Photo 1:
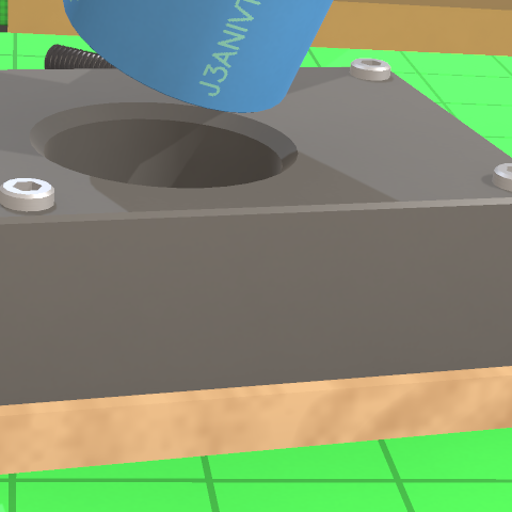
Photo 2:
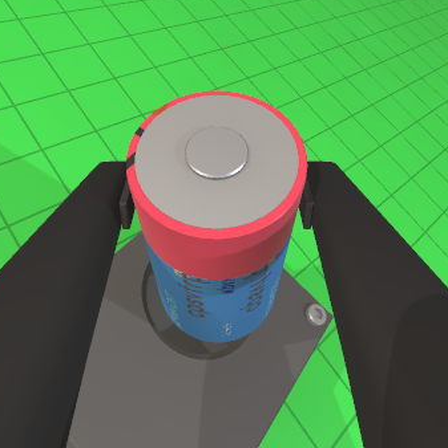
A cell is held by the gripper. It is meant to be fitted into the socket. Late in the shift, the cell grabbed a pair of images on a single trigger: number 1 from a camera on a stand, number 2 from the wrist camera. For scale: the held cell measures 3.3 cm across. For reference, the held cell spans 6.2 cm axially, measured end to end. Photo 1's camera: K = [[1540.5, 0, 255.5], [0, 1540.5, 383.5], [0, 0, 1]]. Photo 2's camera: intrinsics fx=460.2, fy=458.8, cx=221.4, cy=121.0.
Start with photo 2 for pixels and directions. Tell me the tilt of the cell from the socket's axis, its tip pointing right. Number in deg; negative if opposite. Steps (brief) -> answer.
Tip at [218, 280]
50 mm back along its center line: [217, 186]
If it were straight, that would be at [306, 191]
The difference has a component of 84.4 px left
At about 4.53 px/mm, that's 84.4 / 4.53 = 18.6 mm
Its rear end leans asin(18.6 / 50) = 22° that way, so its tip points right
So: 22
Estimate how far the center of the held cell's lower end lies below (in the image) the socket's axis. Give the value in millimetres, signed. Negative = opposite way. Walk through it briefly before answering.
Tip at [218, 280], socket at [201, 293]
Gap along the axis ≈ 13.8 mm
Pushed straight in, it lands at [201, 297]
Its miss has a component of 4.5 px down in the image
Scale that way ≈ 3.27 px/mm
Offset = 4.5 / 3.27 = 1.4 mm
So: 1.4
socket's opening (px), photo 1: [164, 141]
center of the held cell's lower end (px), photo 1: [176, 42]
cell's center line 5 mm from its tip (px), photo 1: [190, 11]
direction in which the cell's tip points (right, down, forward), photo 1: [-0.40, 0.72, 0.56]
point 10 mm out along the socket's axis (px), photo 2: [213, 280]
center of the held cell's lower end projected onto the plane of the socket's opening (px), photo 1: [170, 140]
